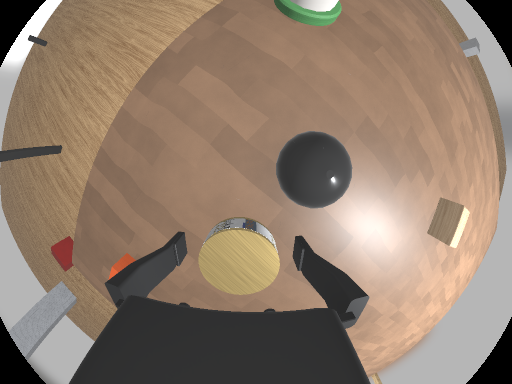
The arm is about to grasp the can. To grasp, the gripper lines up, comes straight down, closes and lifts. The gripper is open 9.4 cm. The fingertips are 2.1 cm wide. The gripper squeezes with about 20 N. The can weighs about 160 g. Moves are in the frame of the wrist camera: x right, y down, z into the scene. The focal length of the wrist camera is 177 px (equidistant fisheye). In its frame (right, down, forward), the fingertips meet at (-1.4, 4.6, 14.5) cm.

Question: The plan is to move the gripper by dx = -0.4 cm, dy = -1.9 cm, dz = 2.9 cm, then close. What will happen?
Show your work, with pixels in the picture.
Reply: Open fingertips: (191, 216) and (284, 219)
Their height above the table: 2.1 cm
Way in: clear.
The fingers overlap it by 1.4 cm from their tips.
They only catch its edge, so the first finger pushes it aside.
Answer: A finger catches its edge, and pushes it aside.

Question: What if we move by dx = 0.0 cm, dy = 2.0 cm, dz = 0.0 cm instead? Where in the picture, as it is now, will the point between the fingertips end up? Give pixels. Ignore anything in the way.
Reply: (239, 267)

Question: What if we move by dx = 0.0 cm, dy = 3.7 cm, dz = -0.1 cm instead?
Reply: (240, 284)

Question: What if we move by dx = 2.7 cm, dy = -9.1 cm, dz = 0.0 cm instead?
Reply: (271, 139)

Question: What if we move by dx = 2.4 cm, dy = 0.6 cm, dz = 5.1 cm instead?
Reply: (264, 237)

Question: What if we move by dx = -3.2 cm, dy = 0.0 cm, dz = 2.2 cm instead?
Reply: (208, 238)

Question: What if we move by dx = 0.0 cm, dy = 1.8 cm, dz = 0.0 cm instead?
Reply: (239, 265)

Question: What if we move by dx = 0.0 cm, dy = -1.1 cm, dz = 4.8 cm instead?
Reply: (242, 224)

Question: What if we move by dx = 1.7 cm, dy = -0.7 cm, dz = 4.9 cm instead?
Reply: (258, 227)
